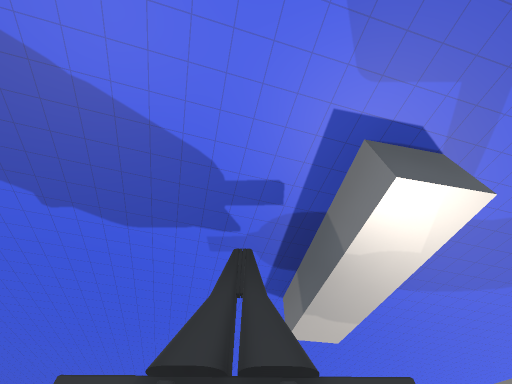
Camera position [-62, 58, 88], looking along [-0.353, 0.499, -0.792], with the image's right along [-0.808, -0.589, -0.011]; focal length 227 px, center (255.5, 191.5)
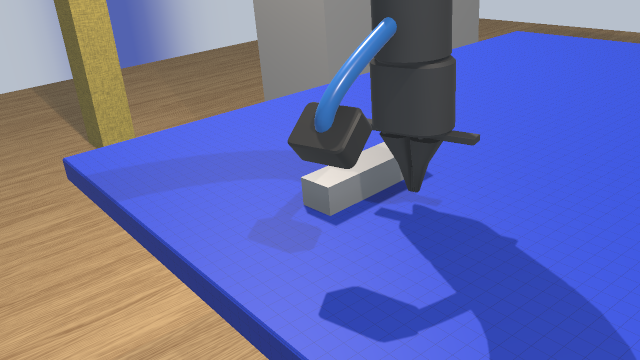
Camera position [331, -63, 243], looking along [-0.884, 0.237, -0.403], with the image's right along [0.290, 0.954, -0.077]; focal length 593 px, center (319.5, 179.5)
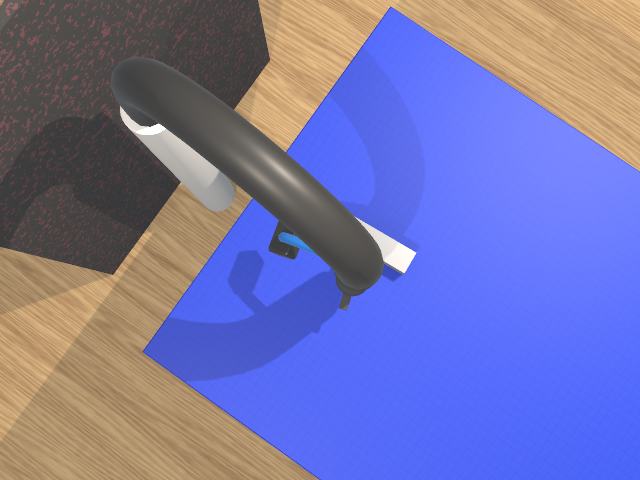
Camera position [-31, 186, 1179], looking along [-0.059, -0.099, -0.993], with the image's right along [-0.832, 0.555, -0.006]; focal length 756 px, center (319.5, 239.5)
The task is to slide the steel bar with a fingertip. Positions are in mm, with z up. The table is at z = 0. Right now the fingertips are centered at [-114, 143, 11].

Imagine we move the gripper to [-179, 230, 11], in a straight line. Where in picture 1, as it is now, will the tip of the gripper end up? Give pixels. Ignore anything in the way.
[249, 333]

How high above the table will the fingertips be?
11 mm

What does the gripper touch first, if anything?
Nothing

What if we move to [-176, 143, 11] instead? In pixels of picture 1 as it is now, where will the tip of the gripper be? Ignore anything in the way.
[323, 287]

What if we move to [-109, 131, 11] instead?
[247, 234]
